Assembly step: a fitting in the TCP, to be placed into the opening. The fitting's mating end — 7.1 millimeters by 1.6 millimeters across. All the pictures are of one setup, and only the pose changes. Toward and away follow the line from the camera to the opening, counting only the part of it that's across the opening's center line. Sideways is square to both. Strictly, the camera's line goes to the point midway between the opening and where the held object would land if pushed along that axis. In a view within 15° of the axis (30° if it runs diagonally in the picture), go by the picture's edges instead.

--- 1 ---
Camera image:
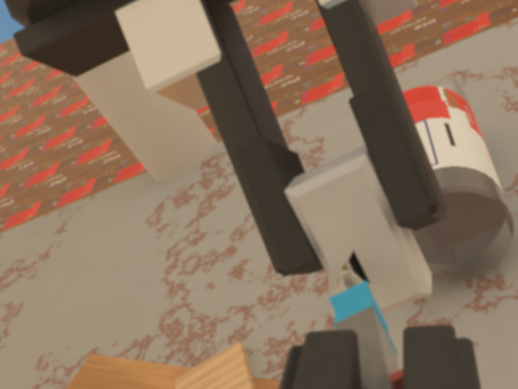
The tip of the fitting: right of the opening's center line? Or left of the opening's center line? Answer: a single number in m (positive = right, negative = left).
-0.0014
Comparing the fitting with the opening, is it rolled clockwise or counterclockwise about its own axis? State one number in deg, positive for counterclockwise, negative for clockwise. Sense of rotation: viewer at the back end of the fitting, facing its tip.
-1
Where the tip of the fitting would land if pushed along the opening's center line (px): (349, 274)
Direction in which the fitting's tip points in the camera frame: [-0.15, -0.35, 0.93]

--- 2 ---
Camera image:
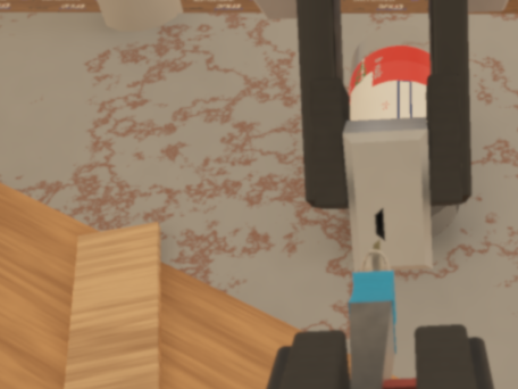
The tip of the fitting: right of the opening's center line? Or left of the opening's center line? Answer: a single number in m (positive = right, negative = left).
0.0000
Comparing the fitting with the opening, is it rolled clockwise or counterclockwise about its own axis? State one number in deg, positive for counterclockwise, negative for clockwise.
0
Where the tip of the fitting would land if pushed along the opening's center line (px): (379, 225)
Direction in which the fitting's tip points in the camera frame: [-0.01, -0.43, 0.90]

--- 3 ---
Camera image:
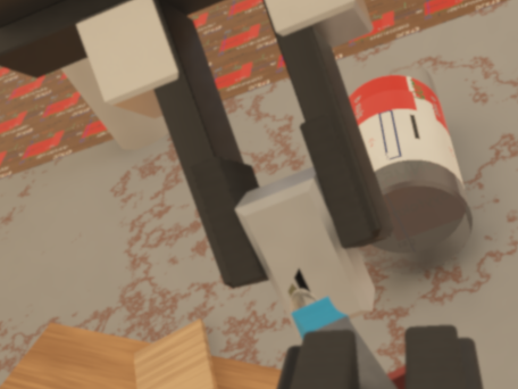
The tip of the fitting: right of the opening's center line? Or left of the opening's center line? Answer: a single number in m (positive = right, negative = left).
-0.0006
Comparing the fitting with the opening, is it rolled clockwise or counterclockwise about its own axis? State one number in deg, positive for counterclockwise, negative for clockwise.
-3
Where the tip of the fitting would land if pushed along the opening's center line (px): (301, 279)
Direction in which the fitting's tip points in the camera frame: [-0.33, -0.27, 0.90]

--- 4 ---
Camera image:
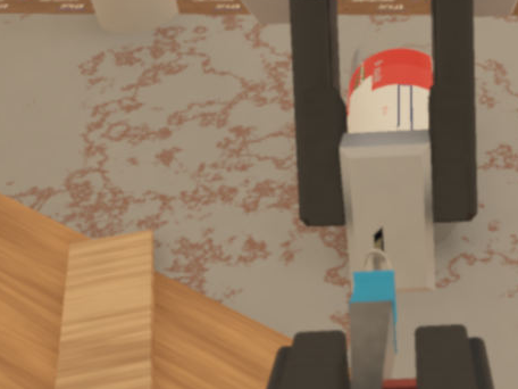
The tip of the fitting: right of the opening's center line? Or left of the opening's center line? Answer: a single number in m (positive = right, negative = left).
0.0000
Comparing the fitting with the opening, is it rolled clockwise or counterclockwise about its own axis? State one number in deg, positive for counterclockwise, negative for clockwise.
0
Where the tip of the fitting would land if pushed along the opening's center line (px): (378, 244)
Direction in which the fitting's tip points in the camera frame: [-0.01, -0.43, 0.90]

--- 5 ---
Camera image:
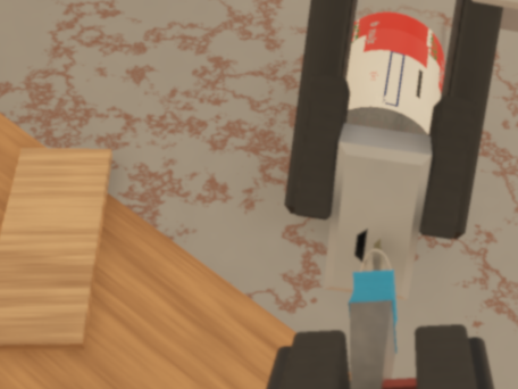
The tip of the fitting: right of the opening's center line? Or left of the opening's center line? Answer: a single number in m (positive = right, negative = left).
0.0040
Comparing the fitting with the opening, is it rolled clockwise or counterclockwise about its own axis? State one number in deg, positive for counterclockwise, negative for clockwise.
12
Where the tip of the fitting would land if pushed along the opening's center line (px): (378, 250)
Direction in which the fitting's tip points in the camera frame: [-0.01, -0.43, 0.90]

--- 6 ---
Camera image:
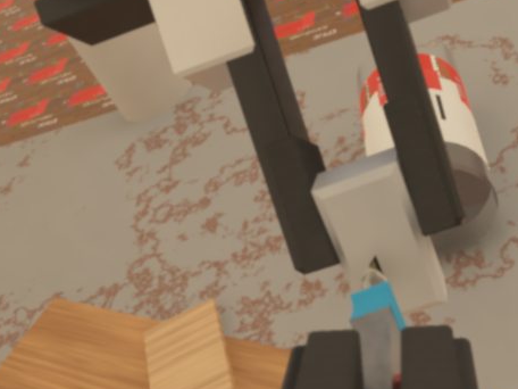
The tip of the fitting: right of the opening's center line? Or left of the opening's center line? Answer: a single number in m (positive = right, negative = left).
-0.0002
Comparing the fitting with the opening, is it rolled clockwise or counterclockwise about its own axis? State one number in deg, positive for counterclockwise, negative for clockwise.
0
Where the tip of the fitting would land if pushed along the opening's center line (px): (376, 273)
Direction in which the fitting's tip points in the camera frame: [-0.05, -0.35, 0.93]

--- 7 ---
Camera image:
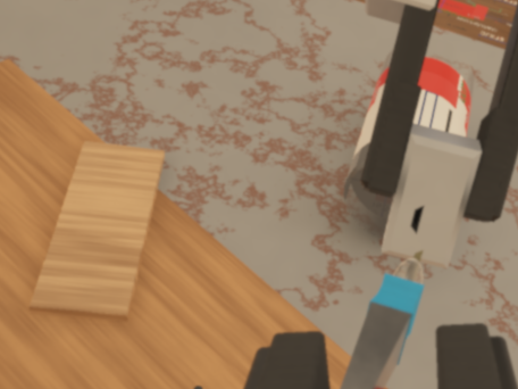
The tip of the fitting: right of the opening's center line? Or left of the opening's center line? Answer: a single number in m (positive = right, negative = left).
0.0006
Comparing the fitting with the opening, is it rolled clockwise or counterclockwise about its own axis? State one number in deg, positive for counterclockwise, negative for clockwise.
0
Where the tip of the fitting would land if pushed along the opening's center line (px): (419, 201)
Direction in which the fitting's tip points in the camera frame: [0.16, -0.40, 0.90]
